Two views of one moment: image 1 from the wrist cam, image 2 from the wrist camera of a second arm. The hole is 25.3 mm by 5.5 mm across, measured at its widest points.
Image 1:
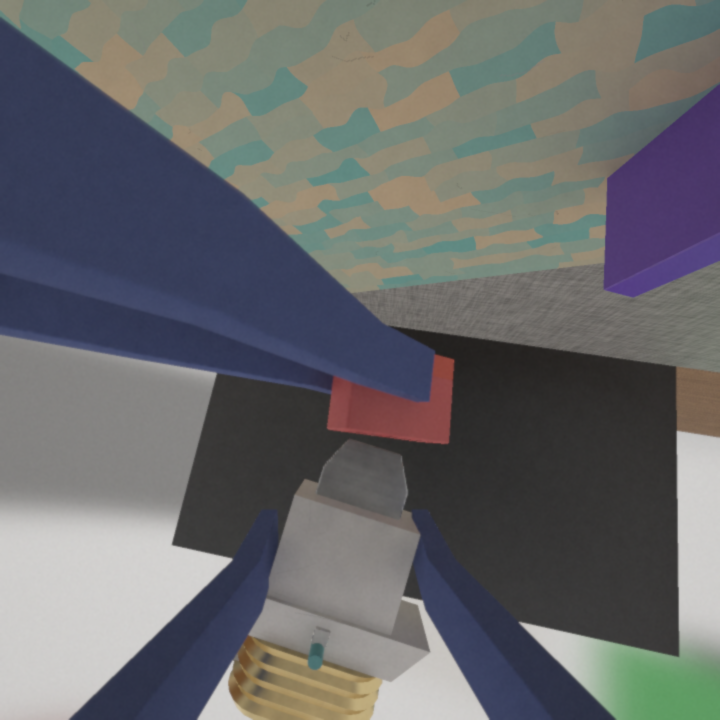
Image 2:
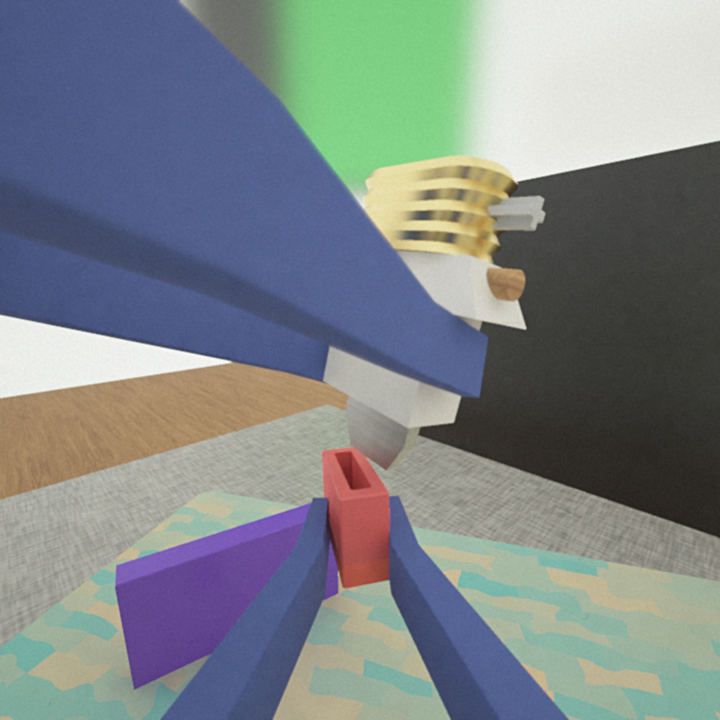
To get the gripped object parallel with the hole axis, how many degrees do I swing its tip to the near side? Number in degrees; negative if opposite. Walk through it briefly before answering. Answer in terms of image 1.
If it were straight, the gripped object would be seen about 90° from end-on
It's seen about 97° from end-on
Its tail end leans 97 - 90 = 7° to the far side, so its tip points to the near side
Final answer: -7

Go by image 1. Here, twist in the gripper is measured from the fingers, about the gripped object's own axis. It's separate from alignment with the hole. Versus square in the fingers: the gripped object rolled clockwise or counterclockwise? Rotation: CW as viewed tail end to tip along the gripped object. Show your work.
Across its tip, its midline runs from (348, 438) to (401, 455)
Square in the fingers, that would run from (348, 439) to (400, 454)
So it's rolled about 2° counterclockwise
Final answer: Counterclockwise

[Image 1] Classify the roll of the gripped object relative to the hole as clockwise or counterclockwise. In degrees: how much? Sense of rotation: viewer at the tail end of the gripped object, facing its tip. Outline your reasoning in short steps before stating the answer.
Across its tip, its midline runs from (348, 438) to (401, 455)
Matched to the hole, that would run from (351, 441) to (397, 452)
So it's rolled about 27° counterclockwise
Final answer: Counterclockwise, 27°

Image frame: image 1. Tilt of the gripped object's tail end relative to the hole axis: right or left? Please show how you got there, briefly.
Tip at (374, 447)
50 mm back along its center line: (322, 620)
If it were straight, that would be at (355, 643)
The difference has a component of 36.4 px left
At about 3.73 px/mm, that's 36.4 / 3.73 = 9.8 mm
Its tail end leans asin(9.8 / 50) = 11° that way, so its tip points right
Final answer: Left

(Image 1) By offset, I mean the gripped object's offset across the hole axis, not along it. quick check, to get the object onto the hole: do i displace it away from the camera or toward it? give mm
toward the camera, 4.5 mm

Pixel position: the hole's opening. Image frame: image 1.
(388, 436)

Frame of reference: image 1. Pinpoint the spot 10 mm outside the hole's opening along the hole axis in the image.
(385, 474)

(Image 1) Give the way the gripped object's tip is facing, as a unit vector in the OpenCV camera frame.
[0.29, -0.96, 0.04]

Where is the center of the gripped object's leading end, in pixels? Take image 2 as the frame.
(370, 456)

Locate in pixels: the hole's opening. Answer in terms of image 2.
(350, 468)

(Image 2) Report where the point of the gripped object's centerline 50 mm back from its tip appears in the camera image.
(412, 276)

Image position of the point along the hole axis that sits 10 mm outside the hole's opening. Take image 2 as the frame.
(349, 434)

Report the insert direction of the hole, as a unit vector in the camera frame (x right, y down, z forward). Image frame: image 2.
[0.03, 0.98, 0.17]

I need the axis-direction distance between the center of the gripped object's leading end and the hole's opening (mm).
3.2 mm

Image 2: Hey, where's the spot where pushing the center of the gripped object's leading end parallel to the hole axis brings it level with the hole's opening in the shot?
(371, 466)

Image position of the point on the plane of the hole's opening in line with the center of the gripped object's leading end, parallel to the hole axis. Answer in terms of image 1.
(375, 435)

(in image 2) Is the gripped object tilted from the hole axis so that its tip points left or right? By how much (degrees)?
Left, 13°

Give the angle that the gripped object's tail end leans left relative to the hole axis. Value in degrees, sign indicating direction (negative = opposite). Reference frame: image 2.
-13
